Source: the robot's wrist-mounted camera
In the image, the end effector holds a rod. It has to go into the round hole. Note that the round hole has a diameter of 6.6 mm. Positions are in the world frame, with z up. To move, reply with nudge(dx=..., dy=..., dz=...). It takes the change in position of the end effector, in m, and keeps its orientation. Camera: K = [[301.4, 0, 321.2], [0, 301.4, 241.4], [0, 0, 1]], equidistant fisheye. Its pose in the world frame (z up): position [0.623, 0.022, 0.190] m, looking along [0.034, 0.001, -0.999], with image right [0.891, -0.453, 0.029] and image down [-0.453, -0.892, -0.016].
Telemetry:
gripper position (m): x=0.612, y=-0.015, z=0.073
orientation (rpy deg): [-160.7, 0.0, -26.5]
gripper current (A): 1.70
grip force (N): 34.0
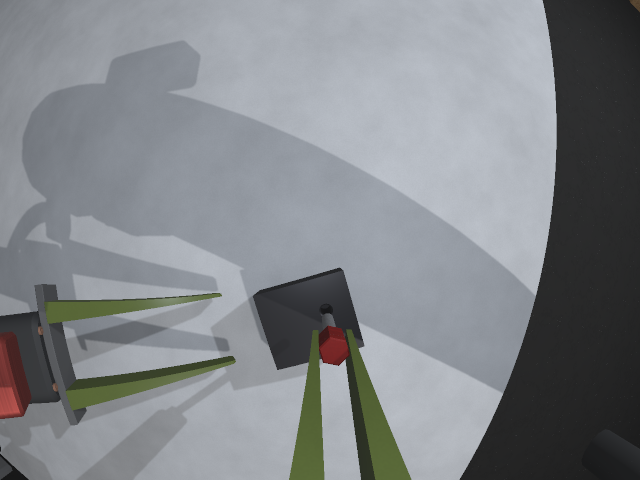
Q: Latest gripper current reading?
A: 1.70 A

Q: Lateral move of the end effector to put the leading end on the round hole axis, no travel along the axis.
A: nudge(dx=0.000, dy=0.001, dz=0.000)
